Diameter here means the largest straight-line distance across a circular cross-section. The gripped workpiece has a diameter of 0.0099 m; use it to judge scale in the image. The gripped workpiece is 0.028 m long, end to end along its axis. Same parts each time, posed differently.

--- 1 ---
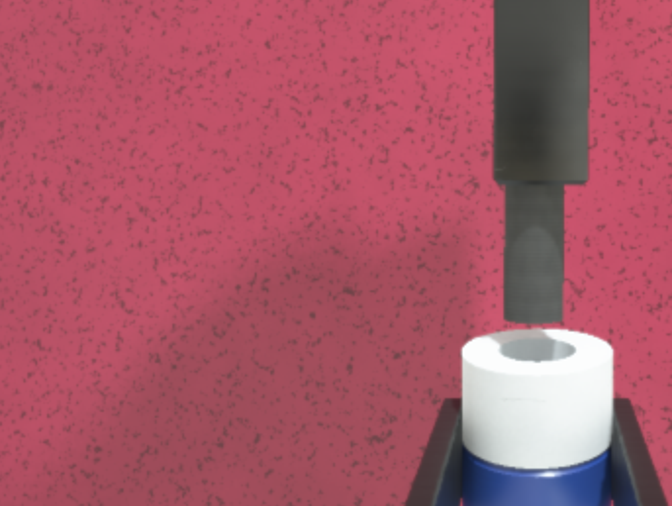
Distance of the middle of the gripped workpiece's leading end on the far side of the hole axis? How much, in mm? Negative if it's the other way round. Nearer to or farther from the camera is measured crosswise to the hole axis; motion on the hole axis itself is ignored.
2.5
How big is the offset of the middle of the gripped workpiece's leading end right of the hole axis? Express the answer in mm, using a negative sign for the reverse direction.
-0.7
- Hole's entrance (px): x=537, y=349

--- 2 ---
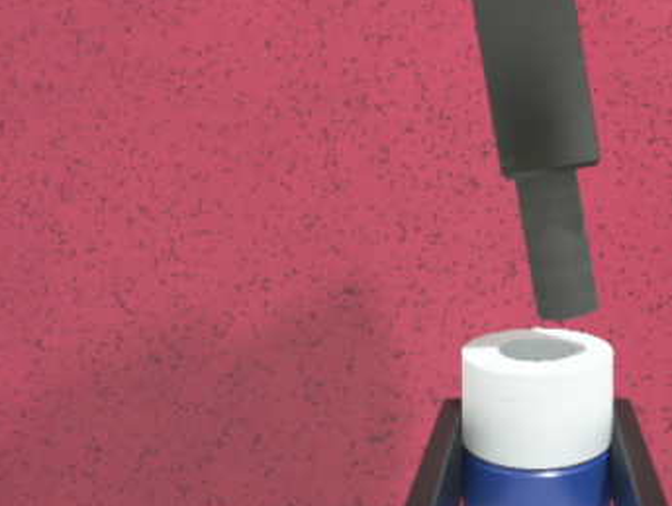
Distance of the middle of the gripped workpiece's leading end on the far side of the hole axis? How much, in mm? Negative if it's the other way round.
-1.7
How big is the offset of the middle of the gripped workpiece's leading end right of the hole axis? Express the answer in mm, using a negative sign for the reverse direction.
4.9
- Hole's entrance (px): x=537, y=349

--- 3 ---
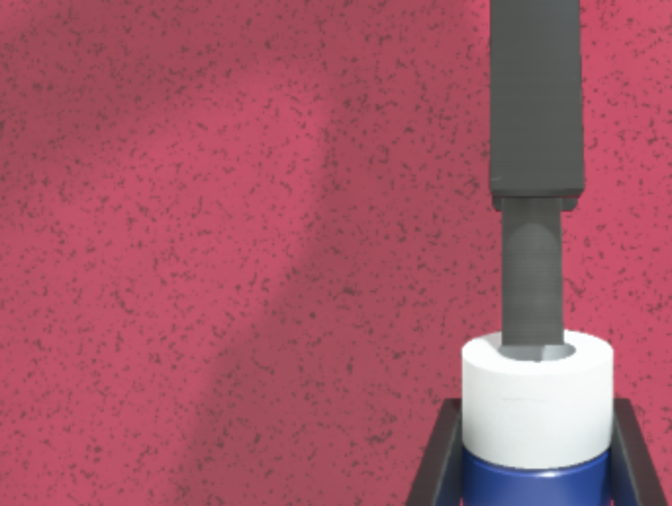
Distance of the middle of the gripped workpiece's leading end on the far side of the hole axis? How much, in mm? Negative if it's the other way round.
-2.5
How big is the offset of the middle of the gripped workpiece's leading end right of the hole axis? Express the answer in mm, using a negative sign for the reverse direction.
-0.7
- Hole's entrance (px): x=537, y=349

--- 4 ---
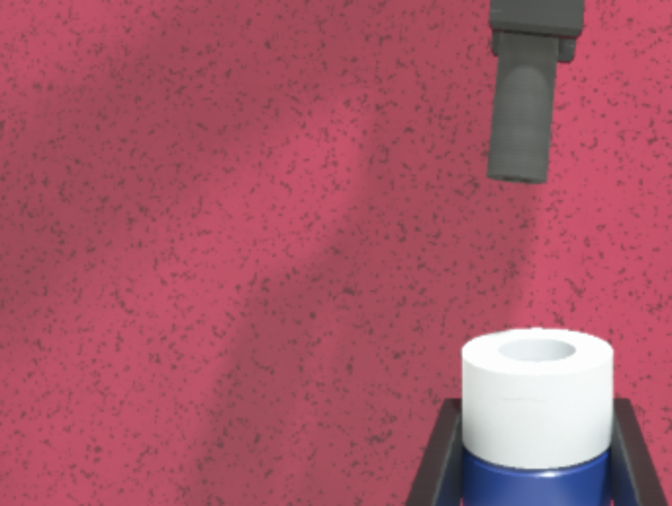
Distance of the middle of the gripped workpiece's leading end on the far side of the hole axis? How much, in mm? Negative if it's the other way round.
1.4
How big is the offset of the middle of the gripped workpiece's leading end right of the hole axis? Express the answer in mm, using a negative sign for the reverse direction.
-3.5
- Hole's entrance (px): x=537, y=349

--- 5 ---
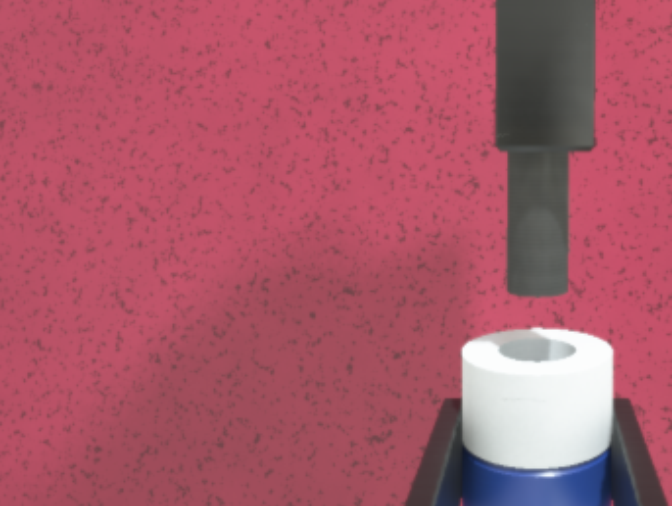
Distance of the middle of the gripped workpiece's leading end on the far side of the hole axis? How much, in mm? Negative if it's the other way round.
0.0
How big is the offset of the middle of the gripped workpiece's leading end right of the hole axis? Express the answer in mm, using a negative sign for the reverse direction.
0.0
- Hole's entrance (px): x=537, y=349

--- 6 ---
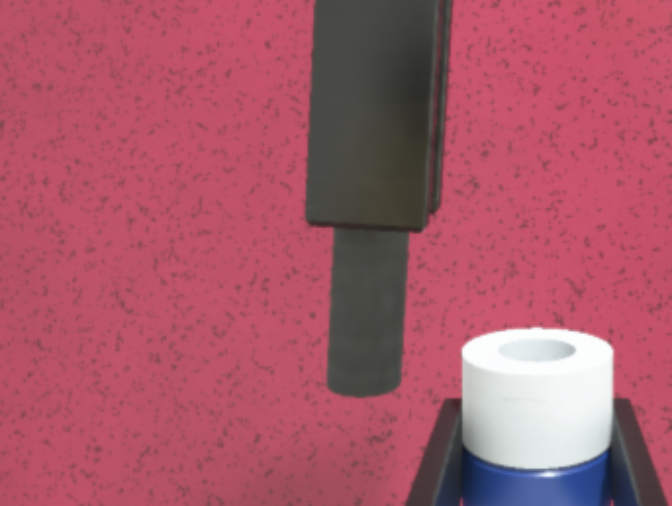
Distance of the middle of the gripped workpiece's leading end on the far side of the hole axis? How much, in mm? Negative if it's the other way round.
-15.1
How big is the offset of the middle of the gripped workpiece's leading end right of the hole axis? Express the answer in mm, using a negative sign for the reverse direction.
-25.2
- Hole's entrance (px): x=537, y=349

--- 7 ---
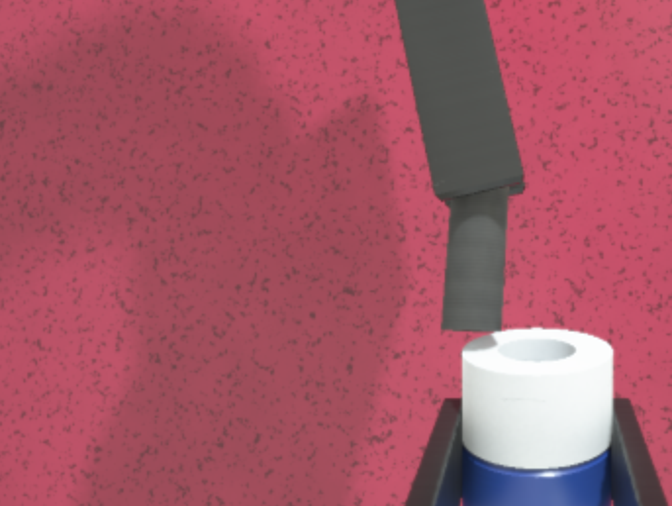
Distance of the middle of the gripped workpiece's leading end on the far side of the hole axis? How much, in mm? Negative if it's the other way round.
2.3
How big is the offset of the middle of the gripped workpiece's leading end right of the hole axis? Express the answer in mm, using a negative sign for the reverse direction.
-10.7
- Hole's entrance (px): x=537, y=349

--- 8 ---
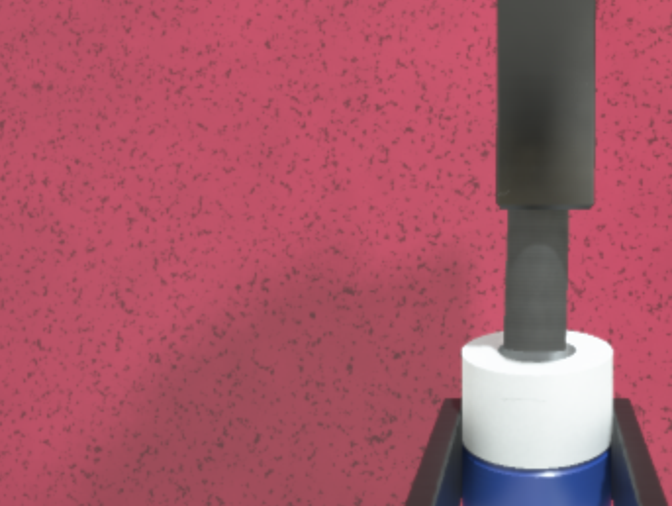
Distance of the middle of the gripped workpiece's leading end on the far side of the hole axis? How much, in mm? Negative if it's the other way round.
-3.5
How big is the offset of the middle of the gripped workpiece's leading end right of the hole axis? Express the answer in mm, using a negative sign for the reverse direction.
-0.4
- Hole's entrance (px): x=537, y=349
